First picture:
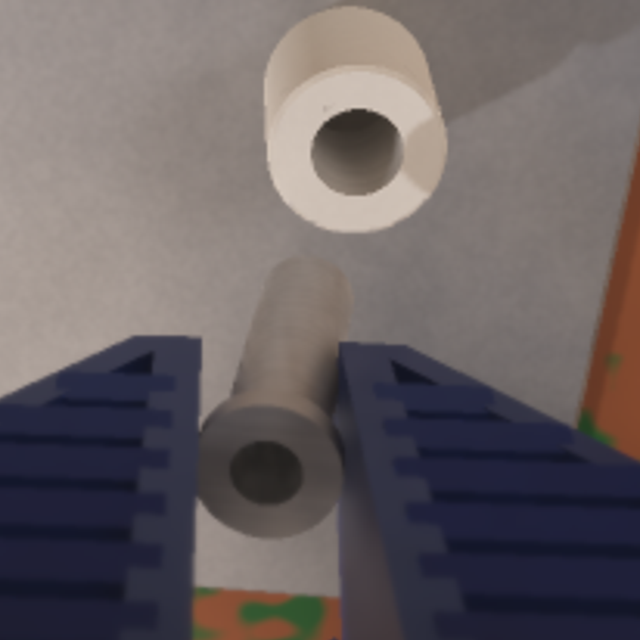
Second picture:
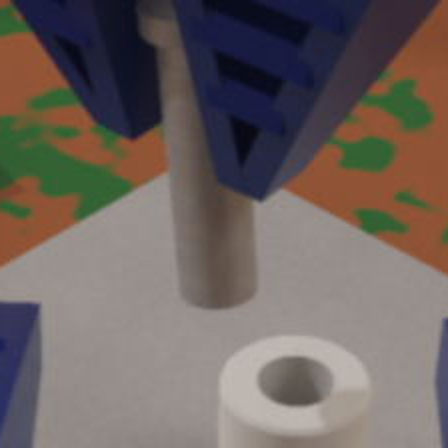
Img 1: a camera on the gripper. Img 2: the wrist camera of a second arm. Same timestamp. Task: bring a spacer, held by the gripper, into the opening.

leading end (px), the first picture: [306, 298]
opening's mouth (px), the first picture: [357, 153]
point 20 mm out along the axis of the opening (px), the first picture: [376, 274]
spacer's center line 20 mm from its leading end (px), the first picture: [274, 438]
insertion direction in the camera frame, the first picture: [-0.01, -0.49, 0.87]
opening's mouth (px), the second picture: [295, 380]
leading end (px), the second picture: [218, 288]
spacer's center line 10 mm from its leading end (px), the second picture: [210, 176]
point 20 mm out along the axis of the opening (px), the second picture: [306, 185]
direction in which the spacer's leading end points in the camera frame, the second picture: [0.06, 0.83, 0.56]
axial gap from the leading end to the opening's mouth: 11.6 mm
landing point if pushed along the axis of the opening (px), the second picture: [217, 397]
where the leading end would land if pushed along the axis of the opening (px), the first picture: [301, 228]
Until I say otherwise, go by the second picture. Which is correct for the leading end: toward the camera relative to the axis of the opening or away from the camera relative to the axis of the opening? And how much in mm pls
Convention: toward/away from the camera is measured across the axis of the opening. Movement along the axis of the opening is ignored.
toward, 2.5 mm
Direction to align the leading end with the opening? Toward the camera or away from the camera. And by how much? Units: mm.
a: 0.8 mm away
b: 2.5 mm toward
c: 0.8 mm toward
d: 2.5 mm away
d
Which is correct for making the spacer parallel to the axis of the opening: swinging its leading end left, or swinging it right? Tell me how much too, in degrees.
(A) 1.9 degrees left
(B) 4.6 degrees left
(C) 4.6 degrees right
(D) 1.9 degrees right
B
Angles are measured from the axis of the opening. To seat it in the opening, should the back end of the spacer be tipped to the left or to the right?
right
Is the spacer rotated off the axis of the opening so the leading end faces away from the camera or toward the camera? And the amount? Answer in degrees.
toward, 6.3 degrees
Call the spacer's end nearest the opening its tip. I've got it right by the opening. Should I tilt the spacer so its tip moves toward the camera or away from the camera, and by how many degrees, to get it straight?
Tip away from the camera, 6.3°
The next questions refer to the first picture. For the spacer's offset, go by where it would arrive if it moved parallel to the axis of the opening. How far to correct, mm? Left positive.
-4.7 mm
